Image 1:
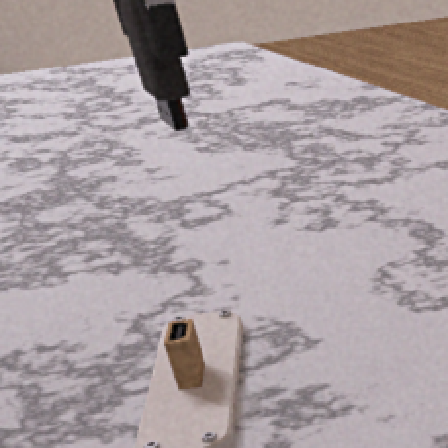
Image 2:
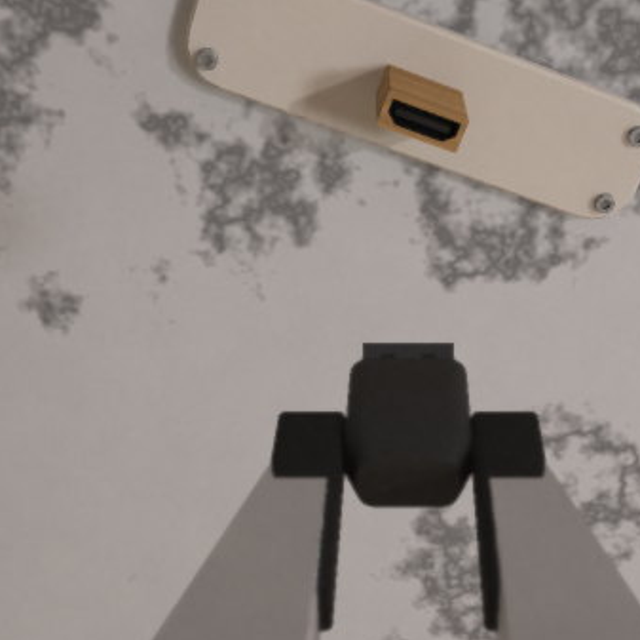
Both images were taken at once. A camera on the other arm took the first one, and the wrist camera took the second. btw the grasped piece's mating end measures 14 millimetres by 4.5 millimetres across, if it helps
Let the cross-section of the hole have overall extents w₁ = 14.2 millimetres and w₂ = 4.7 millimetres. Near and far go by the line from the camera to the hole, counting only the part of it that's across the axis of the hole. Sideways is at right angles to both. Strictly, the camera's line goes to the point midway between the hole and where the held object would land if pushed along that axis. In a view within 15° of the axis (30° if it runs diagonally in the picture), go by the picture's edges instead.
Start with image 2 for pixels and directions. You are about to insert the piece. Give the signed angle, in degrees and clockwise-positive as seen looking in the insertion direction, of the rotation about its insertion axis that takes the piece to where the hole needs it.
+21°

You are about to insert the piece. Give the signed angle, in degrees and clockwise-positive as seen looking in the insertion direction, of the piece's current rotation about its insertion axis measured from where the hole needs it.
-21°

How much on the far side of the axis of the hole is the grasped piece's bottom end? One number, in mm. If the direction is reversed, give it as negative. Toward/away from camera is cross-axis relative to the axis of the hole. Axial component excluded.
+14.1

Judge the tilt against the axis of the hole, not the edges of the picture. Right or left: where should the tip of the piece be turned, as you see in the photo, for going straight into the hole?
left

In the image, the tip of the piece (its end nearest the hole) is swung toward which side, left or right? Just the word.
right
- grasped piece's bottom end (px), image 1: [176, 124]
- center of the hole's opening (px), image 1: [178, 331]
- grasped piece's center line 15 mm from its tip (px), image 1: [160, 70]
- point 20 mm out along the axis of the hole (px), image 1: [161, 273]
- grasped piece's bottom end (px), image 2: [408, 355]
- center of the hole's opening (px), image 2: [422, 122]
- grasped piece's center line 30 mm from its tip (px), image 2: [408, 462]
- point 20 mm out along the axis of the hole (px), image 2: [428, 160]
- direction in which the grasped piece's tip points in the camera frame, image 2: [0.00, -0.54, 0.84]
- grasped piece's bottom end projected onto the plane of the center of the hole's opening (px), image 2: [396, 193]
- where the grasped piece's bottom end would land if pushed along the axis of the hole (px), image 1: [229, 323]
